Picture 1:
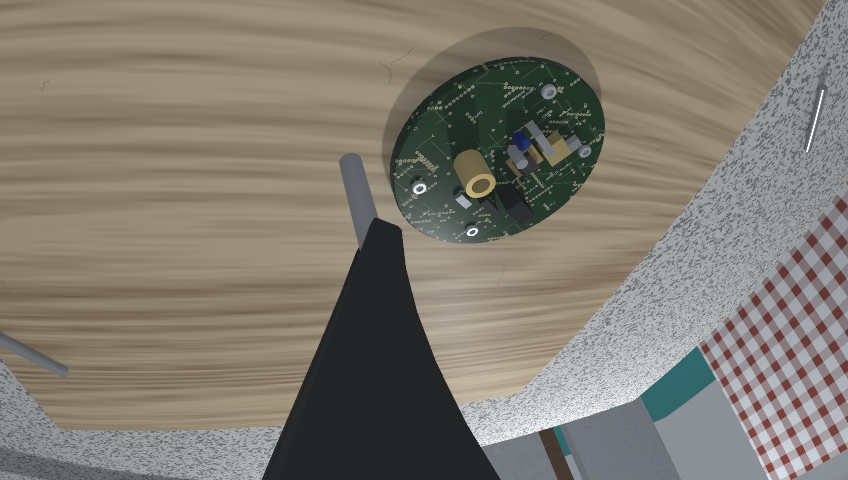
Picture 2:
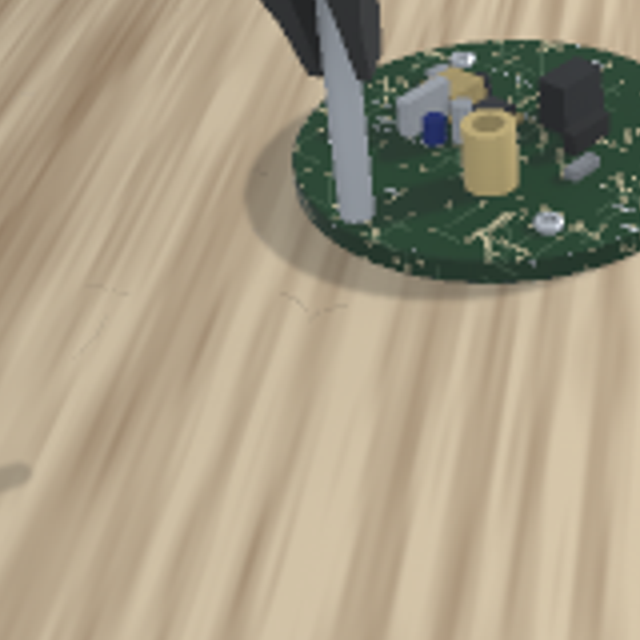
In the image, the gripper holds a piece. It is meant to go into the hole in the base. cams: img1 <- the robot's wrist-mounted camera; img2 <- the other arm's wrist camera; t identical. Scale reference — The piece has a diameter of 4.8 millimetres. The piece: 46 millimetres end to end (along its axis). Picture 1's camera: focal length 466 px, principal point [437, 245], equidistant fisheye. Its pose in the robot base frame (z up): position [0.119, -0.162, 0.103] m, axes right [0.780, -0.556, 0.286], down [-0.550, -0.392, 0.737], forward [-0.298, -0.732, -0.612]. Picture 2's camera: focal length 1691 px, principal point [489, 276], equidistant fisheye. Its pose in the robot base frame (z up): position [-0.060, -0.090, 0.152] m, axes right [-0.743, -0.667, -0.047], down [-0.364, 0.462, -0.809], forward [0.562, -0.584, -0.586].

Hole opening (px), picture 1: [480, 186]
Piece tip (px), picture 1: [350, 161]
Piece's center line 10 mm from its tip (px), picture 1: [358, 193]
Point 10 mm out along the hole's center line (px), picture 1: [494, 211]
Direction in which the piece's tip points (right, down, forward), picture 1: [-0.29, -0.74, 0.61]
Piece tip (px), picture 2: [356, 213]
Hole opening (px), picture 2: [488, 123]
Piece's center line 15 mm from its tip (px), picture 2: [346, 117]
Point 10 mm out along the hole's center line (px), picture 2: [484, 68]
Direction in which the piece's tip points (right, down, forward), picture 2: [0.05, 0.81, 0.58]
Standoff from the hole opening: 10.1 mm
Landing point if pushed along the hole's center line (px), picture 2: [363, 273]
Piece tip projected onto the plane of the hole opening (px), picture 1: [343, 134]
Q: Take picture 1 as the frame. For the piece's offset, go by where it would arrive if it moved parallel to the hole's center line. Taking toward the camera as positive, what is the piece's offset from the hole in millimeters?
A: 33.9 mm
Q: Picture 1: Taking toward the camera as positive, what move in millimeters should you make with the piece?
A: -33.9 mm
